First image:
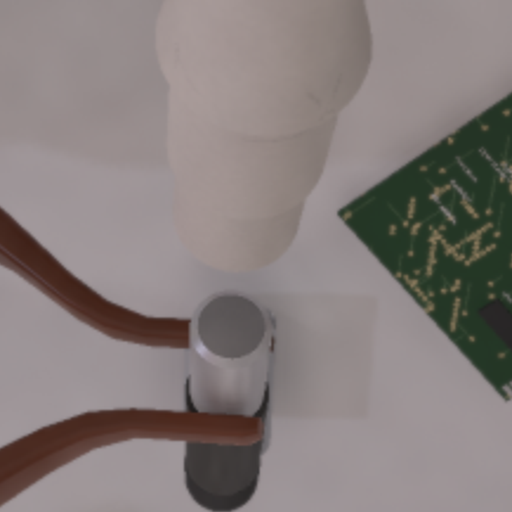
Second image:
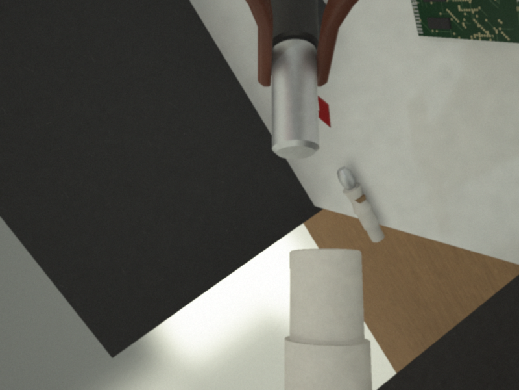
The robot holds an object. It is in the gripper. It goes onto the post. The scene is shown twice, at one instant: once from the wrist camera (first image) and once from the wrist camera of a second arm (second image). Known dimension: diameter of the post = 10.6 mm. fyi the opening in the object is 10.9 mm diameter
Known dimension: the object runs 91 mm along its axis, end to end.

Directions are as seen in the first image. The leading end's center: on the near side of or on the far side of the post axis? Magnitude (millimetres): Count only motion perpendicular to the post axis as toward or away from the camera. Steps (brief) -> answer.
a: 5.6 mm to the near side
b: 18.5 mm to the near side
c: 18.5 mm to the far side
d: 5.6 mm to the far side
The first image: leading end at [236, 213], post at [231, 326]
The second image: leading end at [324, 251], post at [295, 152]
Let g be the gap along the axis, d the offset away from the first image's camera, and s the offset to the right in the first image
s ≈ -0.3 mm
In the first image it looks 12.9 mm out along the axis: 0.35 g + 0.94 d = 12.9
In the second image it looks 20.4 mm out along the axis: 0.94 g + 0.01 d + 0.34 s = 20.4
Solving: g = 21.8 mm, d = 5.6 mm
Final answer: d
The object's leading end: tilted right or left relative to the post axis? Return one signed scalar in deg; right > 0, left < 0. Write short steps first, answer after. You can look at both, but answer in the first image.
Leading end at [236, 213]
30 mm back along its center line: [256, 87]
If it were straight, that would be at [244, 82]
The difference has a component of 12.2 px right
At about 10.28 px/mm, that's 12.2 / 10.28 = 1.2 mm
Its back end leans asin(1.2 / 30) = 2° that way, so its leading end points left
Final answer: -2
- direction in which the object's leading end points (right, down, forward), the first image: [-0.04, 0.42, 0.91]
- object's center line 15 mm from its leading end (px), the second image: [326, 326]
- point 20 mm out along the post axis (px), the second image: [297, 243]
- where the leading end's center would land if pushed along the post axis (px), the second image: [321, 151]
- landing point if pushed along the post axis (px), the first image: [231, 285]
